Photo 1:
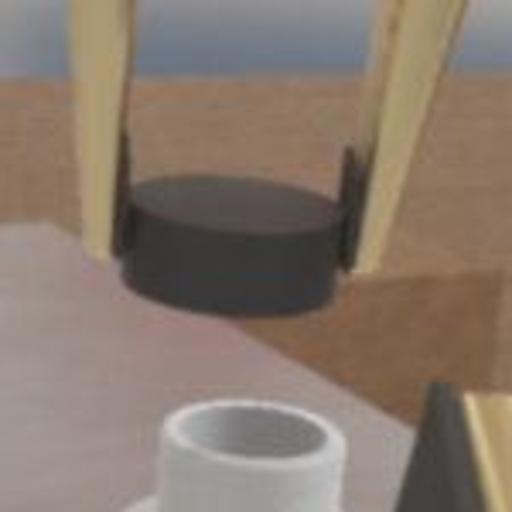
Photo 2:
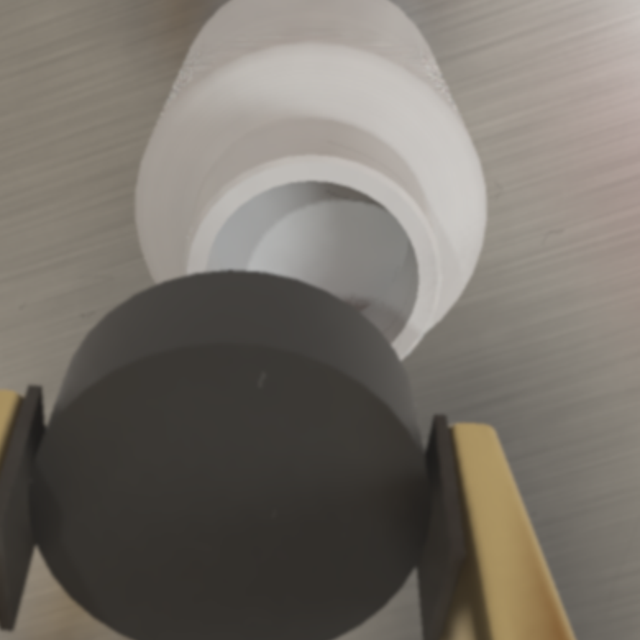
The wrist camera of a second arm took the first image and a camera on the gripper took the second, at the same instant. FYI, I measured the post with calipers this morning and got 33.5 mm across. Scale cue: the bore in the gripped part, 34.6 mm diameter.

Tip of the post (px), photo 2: (312, 282)
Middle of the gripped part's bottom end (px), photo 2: (239, 428)
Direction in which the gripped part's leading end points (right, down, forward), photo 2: [-0.06, -0.50, 0.87]
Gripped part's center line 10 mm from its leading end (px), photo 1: (232, 229)
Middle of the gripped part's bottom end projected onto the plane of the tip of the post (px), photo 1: (215, 439)
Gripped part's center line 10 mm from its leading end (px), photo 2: (235, 485)
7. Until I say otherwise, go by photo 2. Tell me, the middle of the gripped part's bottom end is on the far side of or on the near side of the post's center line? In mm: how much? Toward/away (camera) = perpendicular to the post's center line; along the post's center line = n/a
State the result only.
5 mm to the far side
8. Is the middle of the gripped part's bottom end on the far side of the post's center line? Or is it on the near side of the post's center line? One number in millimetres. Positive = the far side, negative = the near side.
5
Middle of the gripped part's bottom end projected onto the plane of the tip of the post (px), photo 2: (252, 311)
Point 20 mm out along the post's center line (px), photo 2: (313, 356)
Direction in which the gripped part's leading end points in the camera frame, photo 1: [-0.09, 0.95, 0.29]
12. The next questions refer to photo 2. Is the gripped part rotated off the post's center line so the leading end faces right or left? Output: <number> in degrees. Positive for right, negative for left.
-1
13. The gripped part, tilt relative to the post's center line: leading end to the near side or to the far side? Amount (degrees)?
2° to the near side
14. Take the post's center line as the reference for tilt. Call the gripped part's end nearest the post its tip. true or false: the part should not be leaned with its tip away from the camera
false
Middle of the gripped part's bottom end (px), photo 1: (227, 284)
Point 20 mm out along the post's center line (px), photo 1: (262, 326)
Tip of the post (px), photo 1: (253, 431)
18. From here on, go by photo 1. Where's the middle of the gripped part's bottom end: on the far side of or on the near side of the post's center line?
Near side
